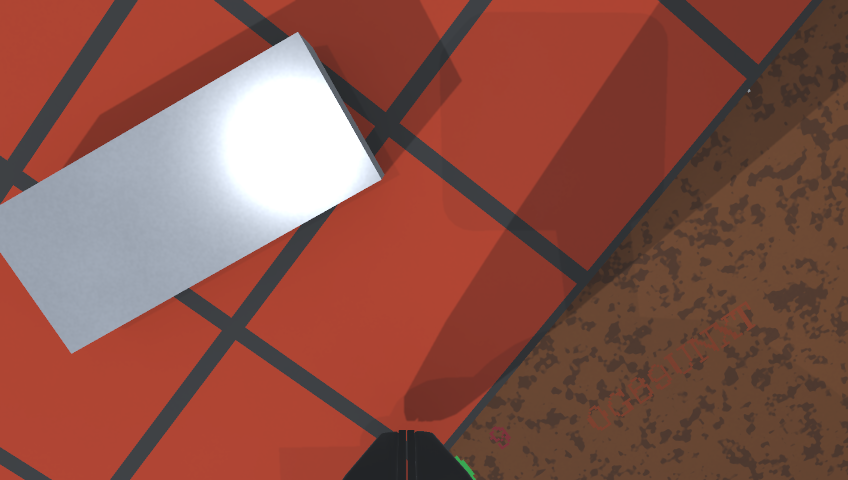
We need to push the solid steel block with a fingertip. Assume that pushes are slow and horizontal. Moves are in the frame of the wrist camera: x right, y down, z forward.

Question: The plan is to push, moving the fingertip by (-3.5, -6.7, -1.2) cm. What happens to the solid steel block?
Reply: It slides, and turns counterclockwise by about 30° (seen from above).

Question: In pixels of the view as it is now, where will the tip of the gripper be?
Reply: (239, 146)

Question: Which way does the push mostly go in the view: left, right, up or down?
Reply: up

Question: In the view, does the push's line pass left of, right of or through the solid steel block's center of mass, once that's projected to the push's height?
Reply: Right of it
